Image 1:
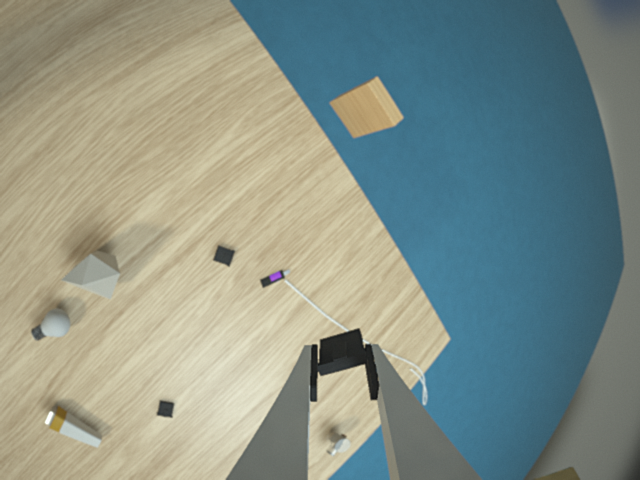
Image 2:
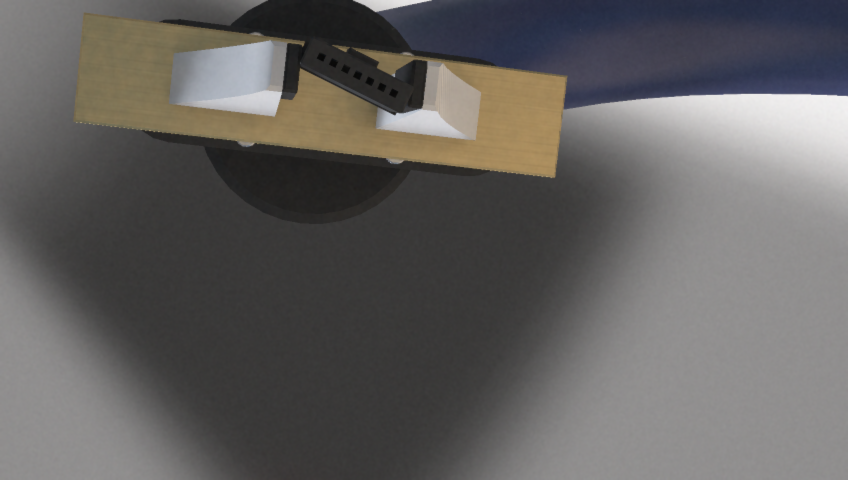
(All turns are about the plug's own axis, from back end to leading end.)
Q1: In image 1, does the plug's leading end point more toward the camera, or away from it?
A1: away
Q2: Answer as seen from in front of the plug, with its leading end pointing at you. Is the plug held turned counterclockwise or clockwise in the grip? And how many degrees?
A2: clockwise, 19 deg
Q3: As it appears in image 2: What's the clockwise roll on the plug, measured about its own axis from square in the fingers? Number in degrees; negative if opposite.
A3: +19
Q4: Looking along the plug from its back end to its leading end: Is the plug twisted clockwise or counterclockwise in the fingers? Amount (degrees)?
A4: counterclockwise, 19 deg
